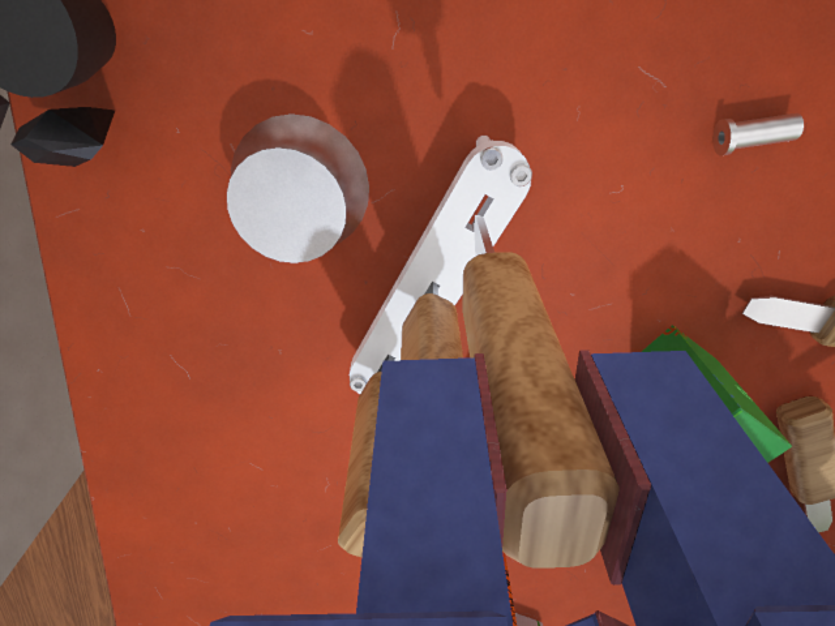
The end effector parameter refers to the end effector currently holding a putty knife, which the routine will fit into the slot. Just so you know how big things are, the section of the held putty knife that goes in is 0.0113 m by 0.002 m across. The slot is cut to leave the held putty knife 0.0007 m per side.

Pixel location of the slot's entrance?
(479, 213)
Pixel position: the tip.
(476, 225)
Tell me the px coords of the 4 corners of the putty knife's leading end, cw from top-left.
(474, 215), (478, 214), (477, 236), (474, 236)
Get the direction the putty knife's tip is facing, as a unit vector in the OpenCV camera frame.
[-0.02, -0.56, 0.83]
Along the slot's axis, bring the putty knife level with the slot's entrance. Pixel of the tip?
(468, 200)
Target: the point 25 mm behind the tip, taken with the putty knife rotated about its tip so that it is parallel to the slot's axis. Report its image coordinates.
(487, 263)
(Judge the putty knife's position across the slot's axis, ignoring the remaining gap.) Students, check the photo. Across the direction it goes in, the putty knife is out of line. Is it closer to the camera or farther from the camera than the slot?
Closer
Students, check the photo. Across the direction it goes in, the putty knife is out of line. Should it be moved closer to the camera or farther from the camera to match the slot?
Farther
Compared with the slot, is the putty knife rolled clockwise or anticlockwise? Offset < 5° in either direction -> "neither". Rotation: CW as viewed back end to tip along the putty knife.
Anticlockwise
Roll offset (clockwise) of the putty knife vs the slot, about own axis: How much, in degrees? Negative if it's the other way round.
-30.6
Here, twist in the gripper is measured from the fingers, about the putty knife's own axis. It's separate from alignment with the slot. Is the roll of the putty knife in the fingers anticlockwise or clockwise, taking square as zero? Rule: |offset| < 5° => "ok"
ok
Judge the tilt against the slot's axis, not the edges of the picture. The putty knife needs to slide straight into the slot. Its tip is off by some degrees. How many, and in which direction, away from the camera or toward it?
2.8 degrees, toward the camera.
